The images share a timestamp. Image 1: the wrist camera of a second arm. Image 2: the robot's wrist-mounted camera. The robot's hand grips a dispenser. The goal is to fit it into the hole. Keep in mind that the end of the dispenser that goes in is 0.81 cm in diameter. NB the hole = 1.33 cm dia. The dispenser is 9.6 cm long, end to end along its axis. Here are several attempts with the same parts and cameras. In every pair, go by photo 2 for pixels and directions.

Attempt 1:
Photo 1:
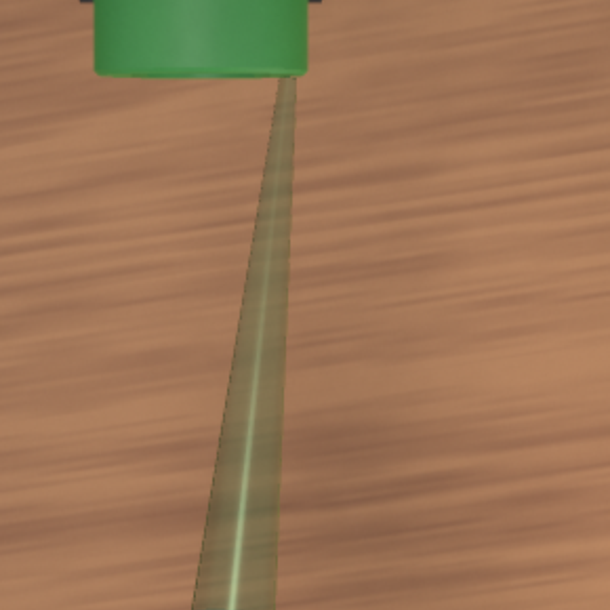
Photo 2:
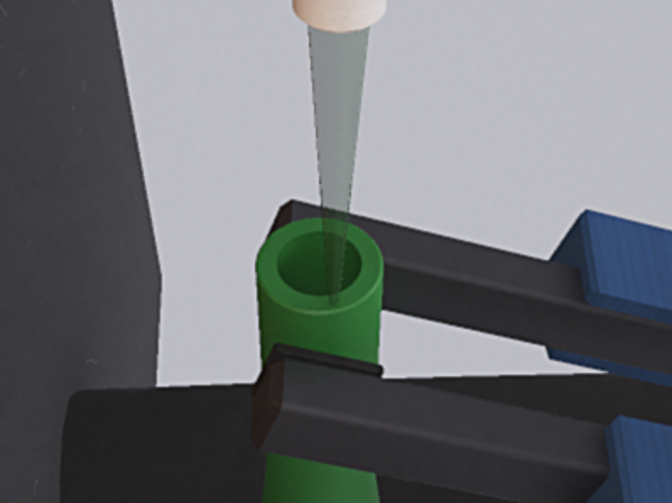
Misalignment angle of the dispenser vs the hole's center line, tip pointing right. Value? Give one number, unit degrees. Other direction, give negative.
-0.5

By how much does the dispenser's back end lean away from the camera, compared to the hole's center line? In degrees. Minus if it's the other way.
5.7

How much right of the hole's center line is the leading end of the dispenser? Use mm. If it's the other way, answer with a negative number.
2.2

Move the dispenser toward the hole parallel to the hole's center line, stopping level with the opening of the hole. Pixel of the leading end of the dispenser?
(333, 303)

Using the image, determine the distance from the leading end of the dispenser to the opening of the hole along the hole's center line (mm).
0.2 mm

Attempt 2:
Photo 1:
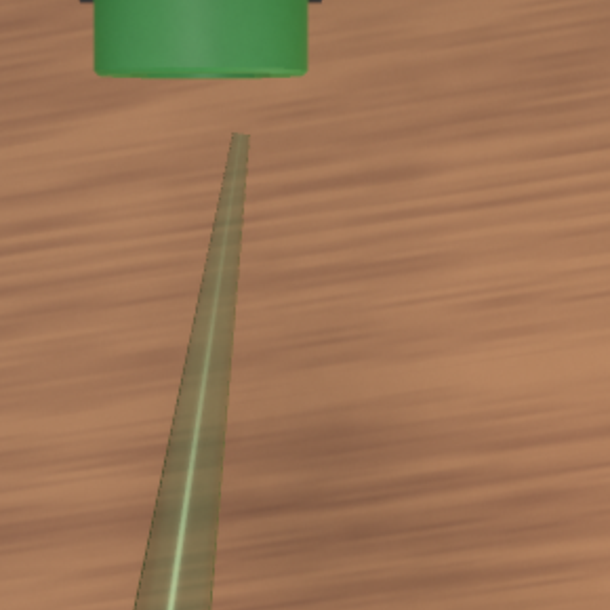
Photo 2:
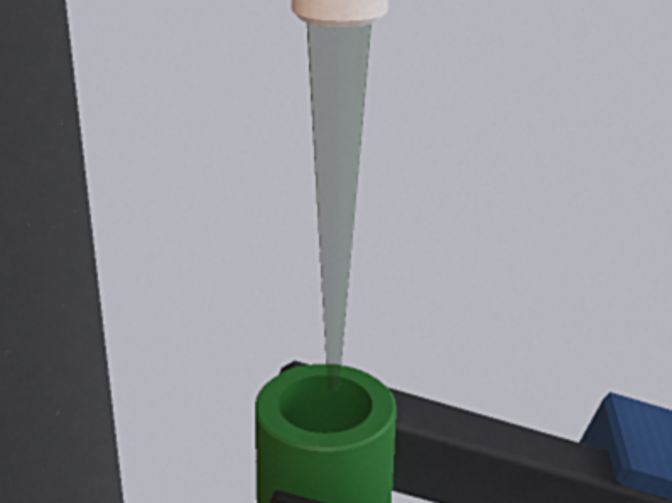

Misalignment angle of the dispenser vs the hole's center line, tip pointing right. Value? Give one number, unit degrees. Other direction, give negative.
0.2

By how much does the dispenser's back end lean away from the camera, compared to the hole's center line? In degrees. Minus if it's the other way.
8.2

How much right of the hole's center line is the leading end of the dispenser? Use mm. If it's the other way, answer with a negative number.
1.1

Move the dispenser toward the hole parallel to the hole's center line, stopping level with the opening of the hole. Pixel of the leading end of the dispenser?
(332, 420)

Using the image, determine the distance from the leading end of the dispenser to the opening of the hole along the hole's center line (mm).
5.4 mm
